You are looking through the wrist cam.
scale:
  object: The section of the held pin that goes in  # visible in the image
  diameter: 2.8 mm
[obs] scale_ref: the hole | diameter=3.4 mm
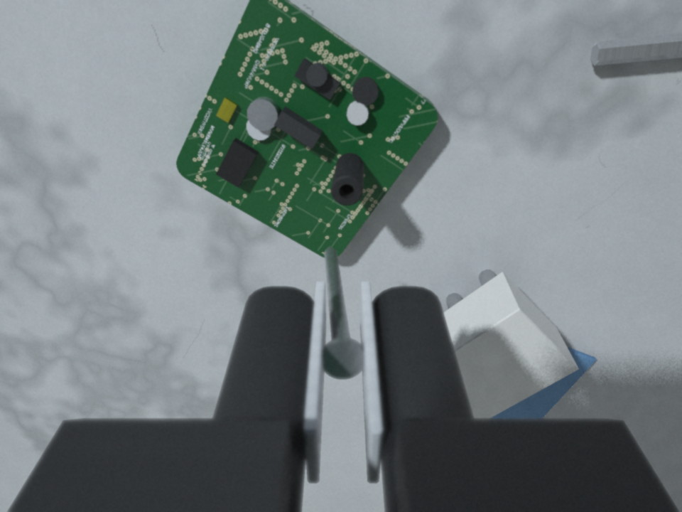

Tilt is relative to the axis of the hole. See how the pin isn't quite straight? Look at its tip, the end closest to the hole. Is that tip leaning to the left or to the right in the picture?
Left

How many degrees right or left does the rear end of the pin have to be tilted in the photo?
6° left.

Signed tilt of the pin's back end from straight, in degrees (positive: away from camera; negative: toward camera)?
-10°

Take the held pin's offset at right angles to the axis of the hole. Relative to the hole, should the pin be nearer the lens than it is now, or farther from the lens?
Nearer

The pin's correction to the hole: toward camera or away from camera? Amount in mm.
Toward camera, 12.8 mm.

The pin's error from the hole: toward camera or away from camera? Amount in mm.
Away from camera, 12.8 mm.

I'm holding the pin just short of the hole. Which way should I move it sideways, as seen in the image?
Right.

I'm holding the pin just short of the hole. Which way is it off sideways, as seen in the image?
Left.
